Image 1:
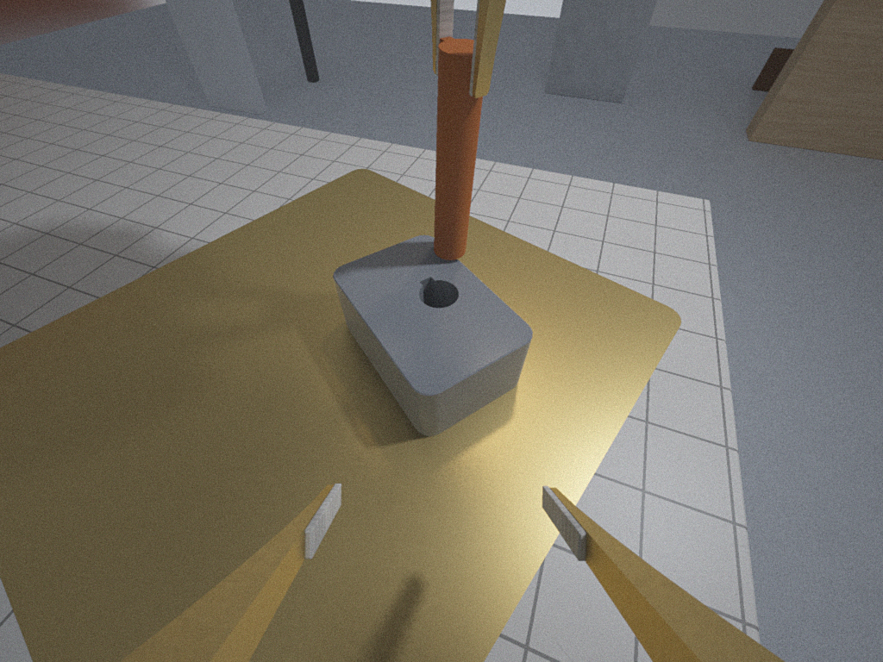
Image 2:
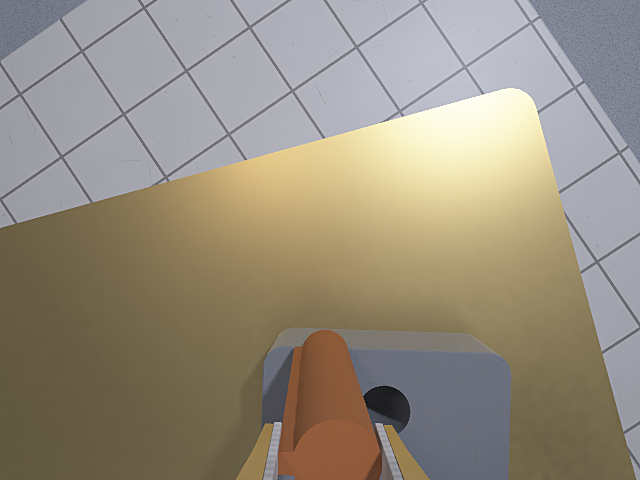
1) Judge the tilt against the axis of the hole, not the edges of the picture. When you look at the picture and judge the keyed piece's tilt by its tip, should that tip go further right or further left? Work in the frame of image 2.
The tip should go further right.
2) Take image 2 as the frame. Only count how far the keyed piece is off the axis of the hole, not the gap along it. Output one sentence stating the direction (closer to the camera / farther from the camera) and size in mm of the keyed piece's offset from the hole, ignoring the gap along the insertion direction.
The keyed piece is 31 mm closer to the camera.
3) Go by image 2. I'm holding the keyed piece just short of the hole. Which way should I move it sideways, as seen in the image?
Right.
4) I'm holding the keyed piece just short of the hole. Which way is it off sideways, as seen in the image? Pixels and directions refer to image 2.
Left.
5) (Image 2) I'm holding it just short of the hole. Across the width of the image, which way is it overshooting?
To the left.
